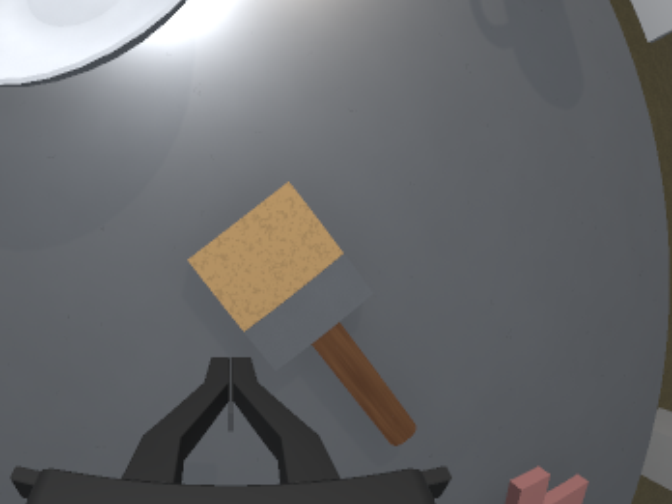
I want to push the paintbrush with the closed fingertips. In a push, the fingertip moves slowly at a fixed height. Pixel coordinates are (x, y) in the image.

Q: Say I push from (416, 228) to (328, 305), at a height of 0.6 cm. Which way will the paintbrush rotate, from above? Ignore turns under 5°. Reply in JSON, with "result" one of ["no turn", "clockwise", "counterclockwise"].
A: {"result": "no turn"}
